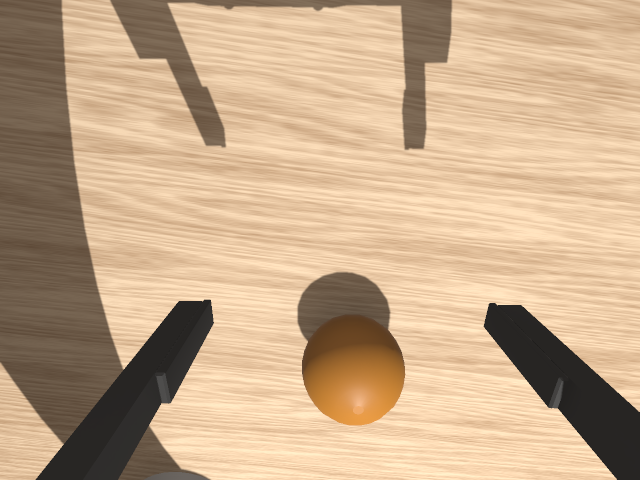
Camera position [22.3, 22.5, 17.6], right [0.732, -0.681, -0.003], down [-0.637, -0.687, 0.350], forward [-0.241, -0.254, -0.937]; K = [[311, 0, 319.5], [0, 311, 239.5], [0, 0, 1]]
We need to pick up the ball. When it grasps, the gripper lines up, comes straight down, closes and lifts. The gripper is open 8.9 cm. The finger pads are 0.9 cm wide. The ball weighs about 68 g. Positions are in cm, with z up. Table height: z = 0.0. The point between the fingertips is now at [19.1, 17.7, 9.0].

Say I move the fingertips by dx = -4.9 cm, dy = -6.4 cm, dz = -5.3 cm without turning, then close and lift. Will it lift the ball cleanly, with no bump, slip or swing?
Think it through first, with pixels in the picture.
Open fingertips: [272, 378] and [426, 380]
Their height above the table: 3.7 cm
Way in: clear.
The fingers overlap it by 2.3 cm from their tips.
Width at the pads: 5.7 cm
Once gripped, the pads press on it about 10° from head-on.
Weight: about 68 g
Center of mass: [352, 366], 0.3 cm horizontally from the middle of where it's gripped
The pads can hold that.
Answer: Yes

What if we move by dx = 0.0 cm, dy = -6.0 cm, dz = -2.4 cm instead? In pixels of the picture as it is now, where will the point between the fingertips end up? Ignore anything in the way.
[432, 365]

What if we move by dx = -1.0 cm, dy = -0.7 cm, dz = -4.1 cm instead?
[336, 283]

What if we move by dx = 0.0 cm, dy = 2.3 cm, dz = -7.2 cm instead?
[308, 207]

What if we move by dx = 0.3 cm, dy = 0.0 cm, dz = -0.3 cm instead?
[356, 301]
